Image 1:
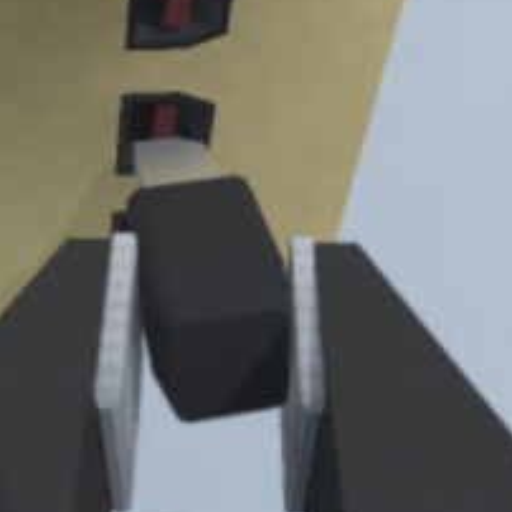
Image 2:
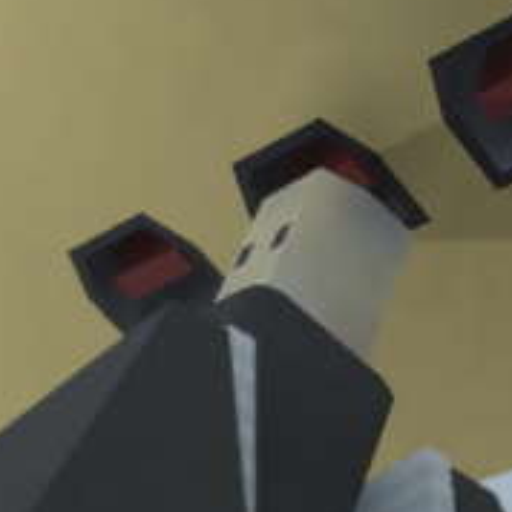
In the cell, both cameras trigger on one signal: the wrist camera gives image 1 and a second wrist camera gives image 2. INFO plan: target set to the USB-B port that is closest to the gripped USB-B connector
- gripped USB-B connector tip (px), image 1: [171, 171]
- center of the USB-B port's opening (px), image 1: [165, 134]
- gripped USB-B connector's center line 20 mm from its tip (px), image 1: [206, 286]
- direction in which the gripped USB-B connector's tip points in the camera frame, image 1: [-0.20, -0.46, 0.87]
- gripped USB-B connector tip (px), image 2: [333, 217]
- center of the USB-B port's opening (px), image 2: [320, 197]
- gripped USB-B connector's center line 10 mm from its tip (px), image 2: [281, 337]
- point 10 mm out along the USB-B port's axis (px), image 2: [285, 294]
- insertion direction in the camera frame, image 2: [0.25, -0.60, 0.76]
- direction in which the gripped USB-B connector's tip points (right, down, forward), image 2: [0.34, -0.70, 0.62]
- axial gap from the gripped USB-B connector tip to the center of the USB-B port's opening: 4 mm
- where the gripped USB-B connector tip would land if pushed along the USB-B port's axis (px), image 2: [345, 184]
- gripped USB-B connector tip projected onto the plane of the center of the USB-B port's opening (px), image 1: [164, 149]

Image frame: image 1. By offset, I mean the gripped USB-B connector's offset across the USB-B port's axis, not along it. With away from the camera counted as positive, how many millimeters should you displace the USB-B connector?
-2 mm

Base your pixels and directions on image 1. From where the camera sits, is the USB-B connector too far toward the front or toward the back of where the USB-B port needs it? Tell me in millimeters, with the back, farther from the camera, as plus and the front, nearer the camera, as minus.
+2 mm

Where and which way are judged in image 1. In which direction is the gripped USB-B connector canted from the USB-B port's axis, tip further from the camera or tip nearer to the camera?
further

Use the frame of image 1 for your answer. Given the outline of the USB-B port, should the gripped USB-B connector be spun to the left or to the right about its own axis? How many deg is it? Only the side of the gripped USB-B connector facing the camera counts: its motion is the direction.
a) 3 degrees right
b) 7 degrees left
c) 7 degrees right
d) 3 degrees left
c

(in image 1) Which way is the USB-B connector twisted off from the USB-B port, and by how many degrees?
Counterclockwise, 7°

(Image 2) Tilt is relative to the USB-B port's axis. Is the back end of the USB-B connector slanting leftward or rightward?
It slants leftward.

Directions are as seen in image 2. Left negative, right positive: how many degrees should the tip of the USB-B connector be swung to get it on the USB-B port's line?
-3°
